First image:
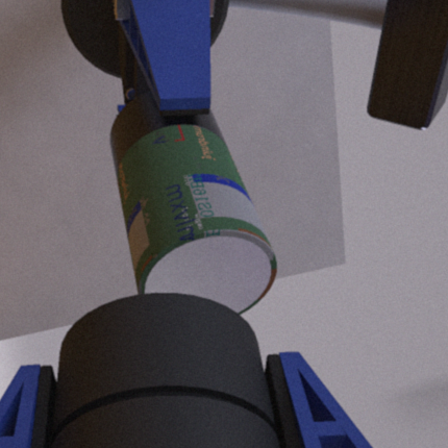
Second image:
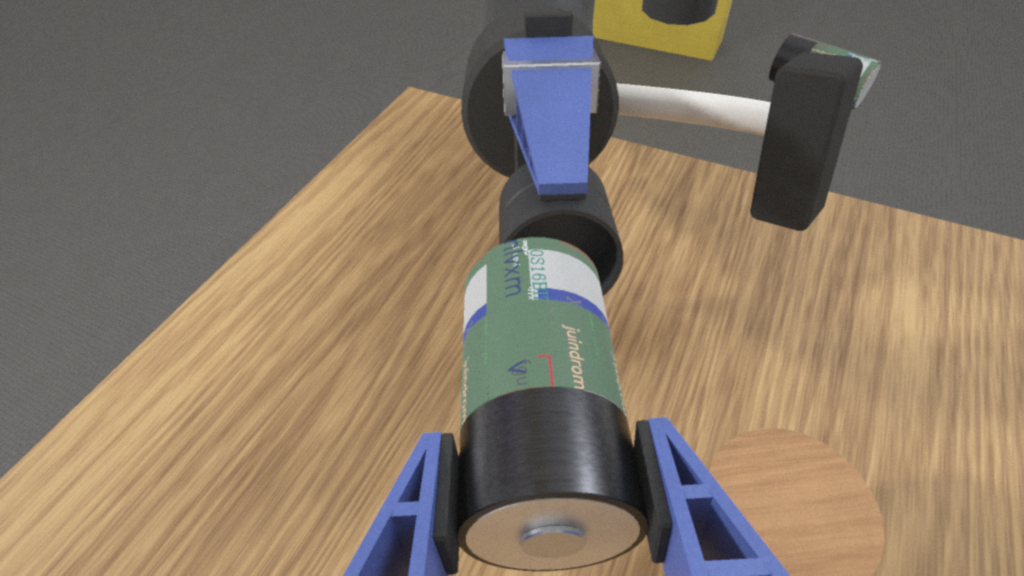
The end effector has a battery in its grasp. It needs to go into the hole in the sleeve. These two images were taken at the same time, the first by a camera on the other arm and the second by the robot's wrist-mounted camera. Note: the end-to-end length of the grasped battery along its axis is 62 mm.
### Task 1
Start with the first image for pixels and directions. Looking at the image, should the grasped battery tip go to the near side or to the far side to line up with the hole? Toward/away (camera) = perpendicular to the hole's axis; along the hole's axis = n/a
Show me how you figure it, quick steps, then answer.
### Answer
The first image: tip at (208, 283), hole at (159, 358)
The second image: tip at (531, 287), hole at (561, 264)
Let g be the gap along the axis, d the offset away from the first image's camera, and s the offset to the right in the first image
s ≈ 11.7 mm
In the first image it looks 16.3 mm out along the axis: 0.82 g - 0.58 d + 0.04 s = 16.3
In the second image it looks -8.0 mm across the axis (right is positive): -0.98 d + 0.2 s = -8.0
Solving: g = 26.8 mm, d = 10.6 mm
Final answer: near side

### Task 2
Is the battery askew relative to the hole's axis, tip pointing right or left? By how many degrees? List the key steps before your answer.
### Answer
Tip at (208, 283)
50 mm back along its center line: (169, 156)
If it were straight, that would be at (189, 156)
The difference has a component of 20.4 px left
At about 3.42 px/mm, that's 20.4 / 3.42 = 6.0 mm
Its back end leans asin(6.0 / 50) = 7° that way, so its tip points right
Final answer: 7° right

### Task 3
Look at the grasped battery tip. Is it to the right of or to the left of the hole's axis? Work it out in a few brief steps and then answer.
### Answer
Tip at (208, 283), hole at (159, 358)
Gap along the axis ≈ 26.9 mm
Pushed straight in, it lands at (223, 384)
Its miss has a component of 61.0 px right
Scale that way ≈ 5.21 px/mm
Offset = 61.0 / 5.21 = 11.7 mm
Final answer: right

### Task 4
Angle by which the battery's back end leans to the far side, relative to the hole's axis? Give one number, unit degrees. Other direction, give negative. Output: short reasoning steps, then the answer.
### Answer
Tip at (208, 283)
50 mm back along its center line: (169, 156)
If it were straight, that would be at (189, 156)
The difference has a component of 3.1 px to the near side
At about 2.77 px/mm, that's 3.1 / 2.77 = 1.1 mm
Its back end leans asin(1.1 / 50) = 1° that way, so its tip points to the far side
Final answer: -1
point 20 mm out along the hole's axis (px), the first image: (154, 279)
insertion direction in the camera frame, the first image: [0.02, 0.66, -0.75]
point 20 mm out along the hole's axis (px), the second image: (567, 307)
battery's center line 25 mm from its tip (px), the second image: (538, 369)
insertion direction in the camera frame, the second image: [-0.02, -0.61, 0.79]
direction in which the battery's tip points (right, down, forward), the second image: [-0.03, -0.70, 0.71]
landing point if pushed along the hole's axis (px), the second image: (527, 229)

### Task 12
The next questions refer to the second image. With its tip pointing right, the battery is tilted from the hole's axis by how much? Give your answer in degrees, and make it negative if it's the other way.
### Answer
0
